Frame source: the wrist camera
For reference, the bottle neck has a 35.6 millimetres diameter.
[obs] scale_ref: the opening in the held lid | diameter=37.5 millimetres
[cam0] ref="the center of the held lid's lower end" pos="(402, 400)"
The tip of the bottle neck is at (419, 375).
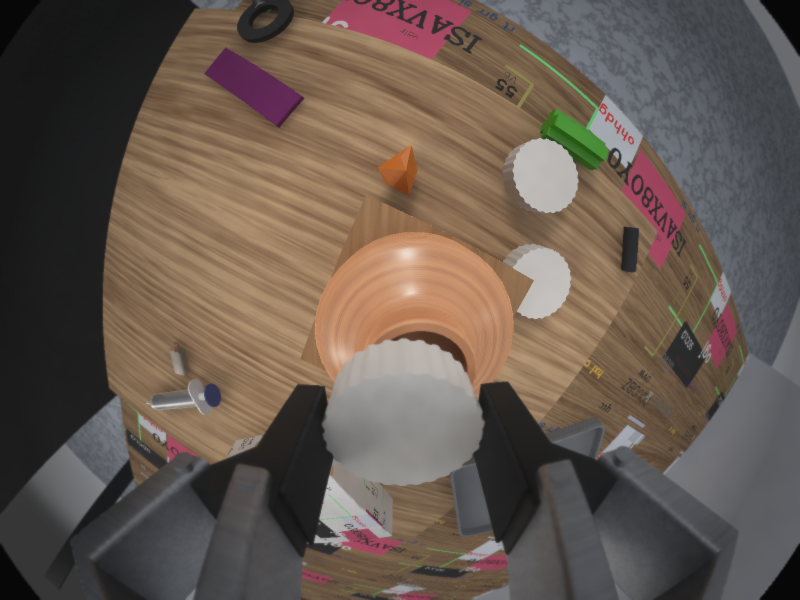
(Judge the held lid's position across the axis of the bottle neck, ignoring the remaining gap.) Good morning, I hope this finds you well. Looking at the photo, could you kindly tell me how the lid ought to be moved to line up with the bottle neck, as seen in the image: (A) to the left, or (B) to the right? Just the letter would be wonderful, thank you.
B
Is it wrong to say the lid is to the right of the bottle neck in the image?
Yes
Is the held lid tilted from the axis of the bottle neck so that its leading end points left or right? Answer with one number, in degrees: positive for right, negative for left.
-1
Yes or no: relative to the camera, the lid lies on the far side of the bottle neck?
Yes
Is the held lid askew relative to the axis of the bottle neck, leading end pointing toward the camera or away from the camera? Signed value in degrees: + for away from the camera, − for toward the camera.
0
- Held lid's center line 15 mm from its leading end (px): (403, 435)
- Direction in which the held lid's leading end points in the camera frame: [-0.02, -0.31, 0.95]
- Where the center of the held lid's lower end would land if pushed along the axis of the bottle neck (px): (402, 392)
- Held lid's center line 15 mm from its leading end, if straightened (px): (402, 435)
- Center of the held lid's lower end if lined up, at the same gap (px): (420, 382)
